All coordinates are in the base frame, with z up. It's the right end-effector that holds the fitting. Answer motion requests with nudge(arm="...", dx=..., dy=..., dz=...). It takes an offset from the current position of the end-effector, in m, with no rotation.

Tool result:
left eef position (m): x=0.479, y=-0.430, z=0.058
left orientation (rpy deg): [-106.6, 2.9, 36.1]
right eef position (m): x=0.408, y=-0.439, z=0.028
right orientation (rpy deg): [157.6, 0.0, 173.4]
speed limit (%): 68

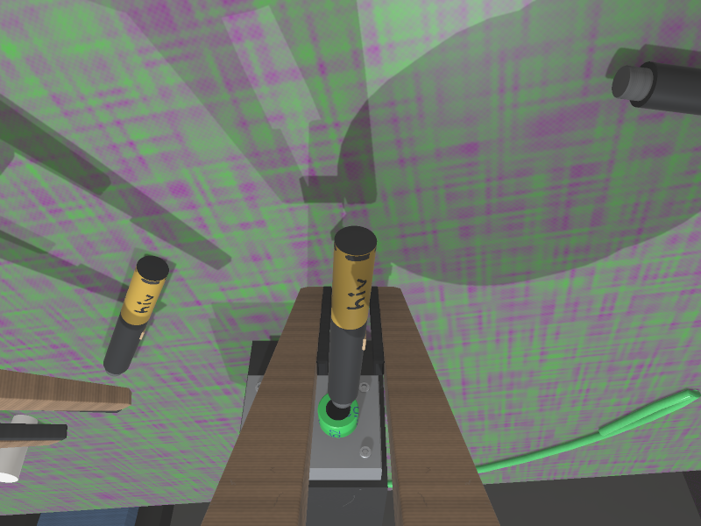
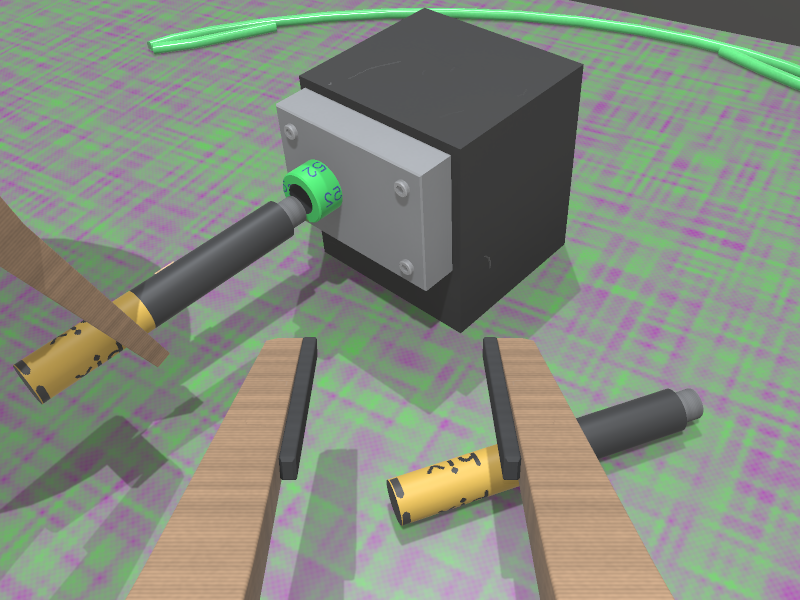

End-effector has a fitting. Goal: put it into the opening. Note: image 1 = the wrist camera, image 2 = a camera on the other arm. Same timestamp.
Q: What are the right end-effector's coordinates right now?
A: x=0.408, y=-0.439, z=0.028
